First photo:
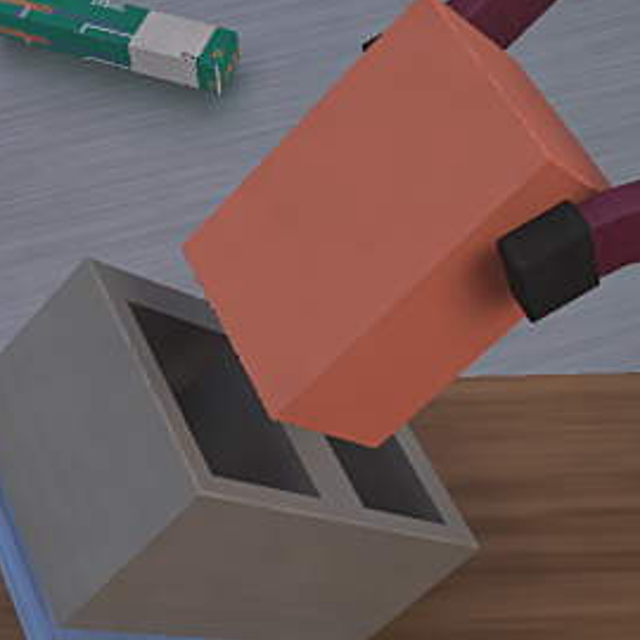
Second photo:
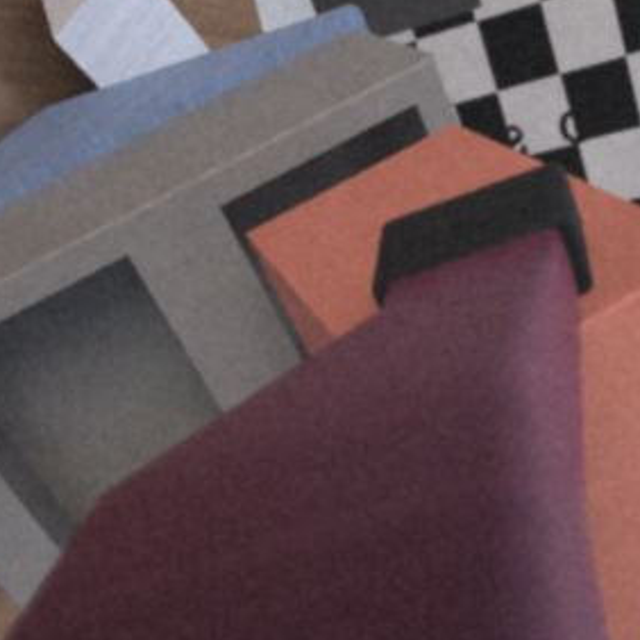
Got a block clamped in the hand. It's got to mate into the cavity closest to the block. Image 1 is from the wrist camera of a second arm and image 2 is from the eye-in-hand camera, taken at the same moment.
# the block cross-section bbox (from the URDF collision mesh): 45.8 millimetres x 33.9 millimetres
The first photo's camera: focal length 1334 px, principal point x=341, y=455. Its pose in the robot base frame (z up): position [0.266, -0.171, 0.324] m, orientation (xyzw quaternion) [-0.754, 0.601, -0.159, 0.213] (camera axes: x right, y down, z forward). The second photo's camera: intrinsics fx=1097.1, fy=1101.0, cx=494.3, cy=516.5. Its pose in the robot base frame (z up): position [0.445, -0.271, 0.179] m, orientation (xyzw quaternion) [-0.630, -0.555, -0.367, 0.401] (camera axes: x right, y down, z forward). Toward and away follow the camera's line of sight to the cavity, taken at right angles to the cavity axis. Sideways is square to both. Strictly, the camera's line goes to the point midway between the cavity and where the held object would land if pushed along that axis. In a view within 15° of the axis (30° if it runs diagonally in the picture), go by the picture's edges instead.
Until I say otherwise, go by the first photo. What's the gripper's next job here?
It's lined up and straight, so slide it straight in.

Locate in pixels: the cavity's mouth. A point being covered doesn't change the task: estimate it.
x=224, y=400

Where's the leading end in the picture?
x=278, y=349

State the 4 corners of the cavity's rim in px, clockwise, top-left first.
x=126, y=300, x=235, y=337, x=321, y=498, x=212, y=475

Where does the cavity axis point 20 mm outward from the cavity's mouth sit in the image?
x=288, y=338

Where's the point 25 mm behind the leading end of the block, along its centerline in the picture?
x=362, y=268

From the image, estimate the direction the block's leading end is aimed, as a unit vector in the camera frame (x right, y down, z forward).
[-0.69, 0.61, 0.39]

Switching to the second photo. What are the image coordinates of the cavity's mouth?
x=379, y=284

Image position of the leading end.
x=412, y=313

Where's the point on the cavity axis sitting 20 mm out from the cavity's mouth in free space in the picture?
x=420, y=321

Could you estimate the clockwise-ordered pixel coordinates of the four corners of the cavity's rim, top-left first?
x=219, y=206, x=416, y=103, x=514, y=350, x=347, y=445

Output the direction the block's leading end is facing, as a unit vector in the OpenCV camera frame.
[-0.39, -0.45, 0.80]

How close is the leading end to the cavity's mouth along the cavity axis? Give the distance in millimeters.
16.6 mm

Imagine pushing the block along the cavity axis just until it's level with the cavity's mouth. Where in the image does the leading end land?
x=379, y=283

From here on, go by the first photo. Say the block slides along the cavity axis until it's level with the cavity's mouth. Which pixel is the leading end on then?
x=225, y=401
